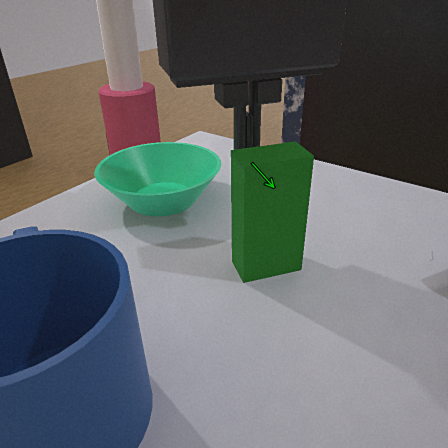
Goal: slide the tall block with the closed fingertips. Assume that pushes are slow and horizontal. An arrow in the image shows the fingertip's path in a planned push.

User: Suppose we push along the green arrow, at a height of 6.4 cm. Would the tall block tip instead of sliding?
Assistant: Yes.

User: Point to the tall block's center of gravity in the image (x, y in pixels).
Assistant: (268, 214)
